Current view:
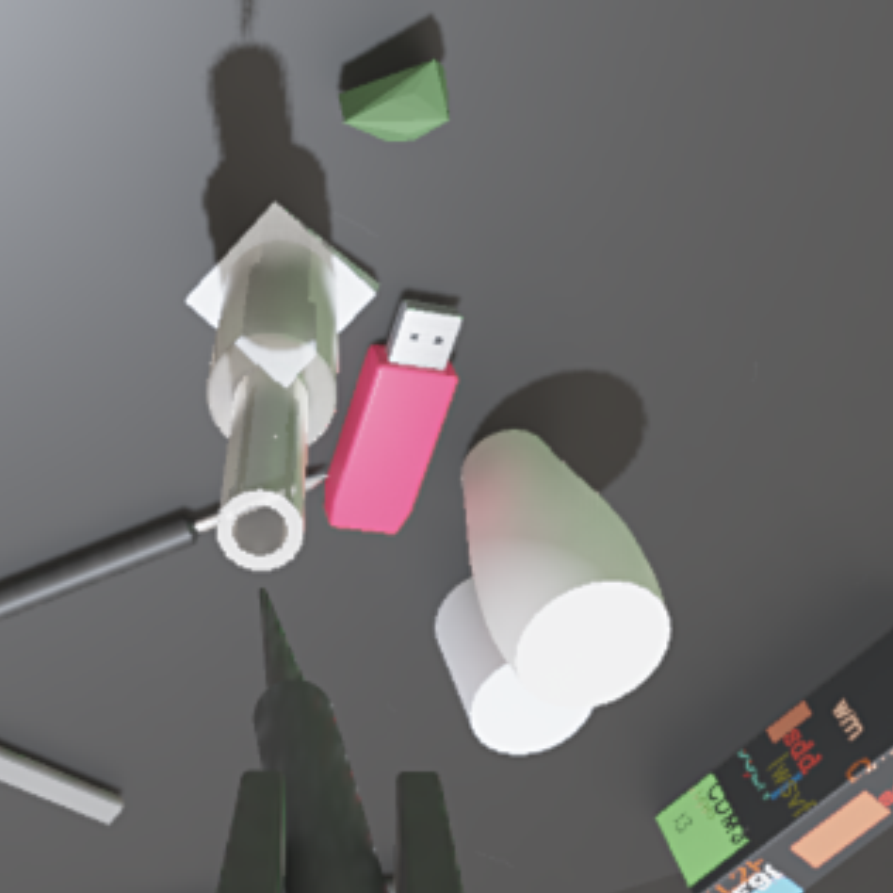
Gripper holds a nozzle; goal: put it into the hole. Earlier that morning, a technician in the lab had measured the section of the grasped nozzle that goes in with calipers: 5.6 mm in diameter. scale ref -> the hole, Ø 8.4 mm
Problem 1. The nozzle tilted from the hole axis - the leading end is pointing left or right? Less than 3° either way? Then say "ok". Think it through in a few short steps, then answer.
Leading end at [262, 591]
50 mm back along its center line: [291, 707]
If it were straight, that would be at [248, 775]
The difference has a component of 36.9 px right
At about 8.52 px/mm, that's 36.9 / 8.52 = 4.3 mm
Its tail end leans asin(4.3 / 50) = 5° that way, so its leading end points left
Answer: Left
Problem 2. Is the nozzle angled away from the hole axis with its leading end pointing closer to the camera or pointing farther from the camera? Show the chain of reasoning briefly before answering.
If it were straight, the nozzle would be seen about 26° from end-on
It's seen about 16° from end-on
Its tail end leans 26 - 16 = 10° closer to the camera, so its leading end points farther from the camera
Answer: Farther
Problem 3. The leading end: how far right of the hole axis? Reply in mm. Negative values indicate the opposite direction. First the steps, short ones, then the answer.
Leading end at [262, 591], hole at [260, 530]
Gap along the axis ≈ 19.7 mm
Pushed straight in, it lands at [267, 533]
Its miss has a component of 7.3 px right
Scale that way ≈ 6.77 px/mm
Offset = 7.3 / 6.77 = 1.1 mm
Answer: 1.1
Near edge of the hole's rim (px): [262, 504]
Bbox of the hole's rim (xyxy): [231, 504, 288, 556]
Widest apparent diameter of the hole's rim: 57 px
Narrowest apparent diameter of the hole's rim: 52 px
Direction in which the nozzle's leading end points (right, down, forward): [-0.10, -0.35, 0.93]
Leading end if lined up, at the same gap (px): [255, 588]
